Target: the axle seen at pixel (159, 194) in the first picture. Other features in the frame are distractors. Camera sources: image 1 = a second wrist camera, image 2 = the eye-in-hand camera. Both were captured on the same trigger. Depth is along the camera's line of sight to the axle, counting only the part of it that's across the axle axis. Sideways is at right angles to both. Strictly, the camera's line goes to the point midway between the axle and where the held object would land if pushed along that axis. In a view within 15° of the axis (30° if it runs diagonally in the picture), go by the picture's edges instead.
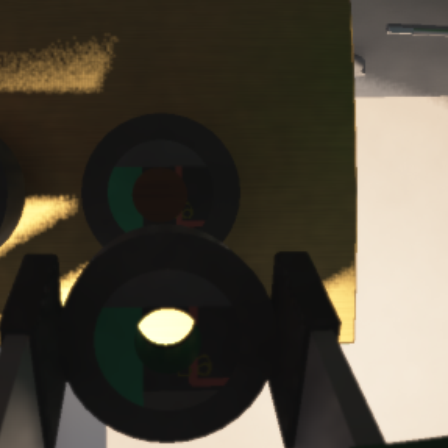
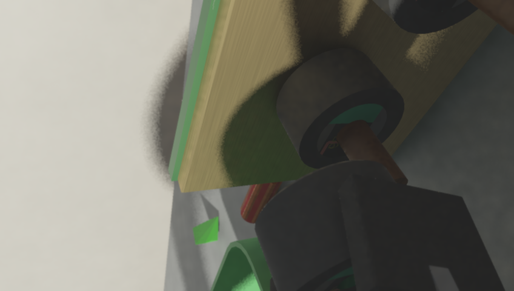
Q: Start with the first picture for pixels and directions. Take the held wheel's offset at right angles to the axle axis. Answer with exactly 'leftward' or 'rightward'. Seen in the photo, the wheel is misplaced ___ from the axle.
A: rightward
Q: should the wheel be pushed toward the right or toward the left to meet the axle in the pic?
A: toward the left
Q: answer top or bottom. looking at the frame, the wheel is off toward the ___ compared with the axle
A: bottom
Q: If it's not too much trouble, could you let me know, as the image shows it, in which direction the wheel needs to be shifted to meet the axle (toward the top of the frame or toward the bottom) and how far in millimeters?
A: Toward the top of the frame, 21.6 mm
